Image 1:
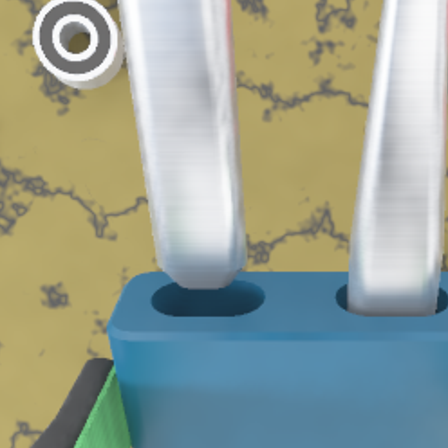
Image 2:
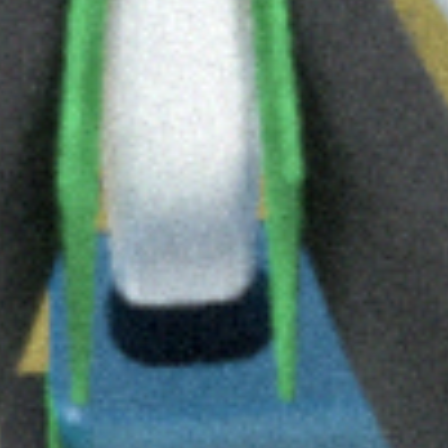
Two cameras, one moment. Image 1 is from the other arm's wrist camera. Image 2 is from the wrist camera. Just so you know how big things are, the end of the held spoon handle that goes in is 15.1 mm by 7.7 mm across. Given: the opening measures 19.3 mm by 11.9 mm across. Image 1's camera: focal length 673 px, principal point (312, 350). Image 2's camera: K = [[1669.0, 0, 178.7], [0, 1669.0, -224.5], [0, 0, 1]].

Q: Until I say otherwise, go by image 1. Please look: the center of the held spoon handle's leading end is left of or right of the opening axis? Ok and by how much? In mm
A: left, 0.3 mm
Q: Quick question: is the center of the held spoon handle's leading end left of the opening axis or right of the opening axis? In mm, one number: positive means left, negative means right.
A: 0.3
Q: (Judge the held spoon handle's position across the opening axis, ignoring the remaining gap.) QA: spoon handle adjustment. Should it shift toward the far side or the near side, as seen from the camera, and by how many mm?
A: Near side, 2.9 mm
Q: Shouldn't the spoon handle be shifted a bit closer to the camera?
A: Yes
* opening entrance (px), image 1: (208, 297)
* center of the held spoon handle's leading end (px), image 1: (204, 281)
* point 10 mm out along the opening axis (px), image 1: (202, 244)
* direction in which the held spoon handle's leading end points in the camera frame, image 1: [0.00, 0.81, 0.58]
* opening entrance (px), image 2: (193, 310)
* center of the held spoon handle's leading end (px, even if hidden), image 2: (184, 280)
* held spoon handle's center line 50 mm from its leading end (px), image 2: (180, 67)
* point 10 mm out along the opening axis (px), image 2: (193, 277)
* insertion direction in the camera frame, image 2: [0.01, 0.60, 0.80]
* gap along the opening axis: 1.5 mm
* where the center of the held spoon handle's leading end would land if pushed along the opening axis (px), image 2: (184, 285)
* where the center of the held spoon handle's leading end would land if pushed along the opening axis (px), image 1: (205, 289)
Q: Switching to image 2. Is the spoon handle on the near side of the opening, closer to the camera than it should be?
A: No
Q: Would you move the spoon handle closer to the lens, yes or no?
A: Yes
